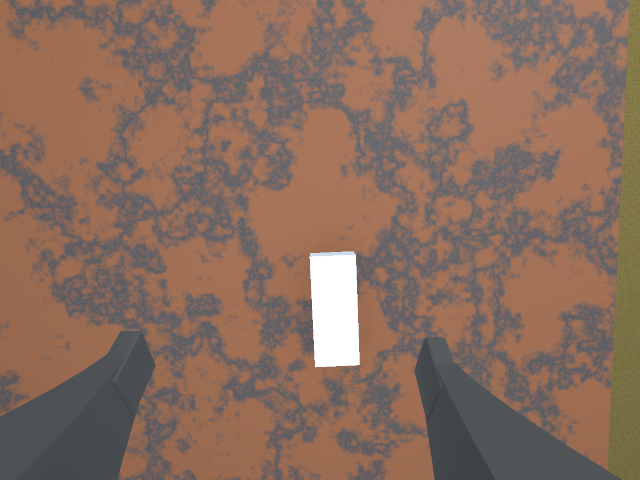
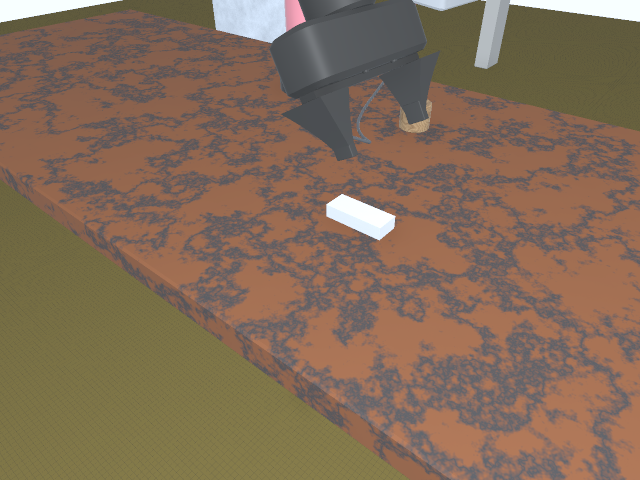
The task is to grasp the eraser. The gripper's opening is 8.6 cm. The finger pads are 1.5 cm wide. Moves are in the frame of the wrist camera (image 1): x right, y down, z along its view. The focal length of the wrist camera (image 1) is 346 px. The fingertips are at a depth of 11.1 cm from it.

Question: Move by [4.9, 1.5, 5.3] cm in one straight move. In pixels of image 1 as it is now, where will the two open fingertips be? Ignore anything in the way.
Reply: [308, 346] and [489, 349]

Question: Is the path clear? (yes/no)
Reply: yes

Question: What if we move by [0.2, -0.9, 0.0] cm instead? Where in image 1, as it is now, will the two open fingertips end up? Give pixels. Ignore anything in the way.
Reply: [156, 320] and [425, 326]

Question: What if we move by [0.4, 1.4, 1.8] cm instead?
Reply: [183, 370] and [414, 374]

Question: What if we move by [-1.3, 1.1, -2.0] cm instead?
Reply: [64, 415] and [391, 421]
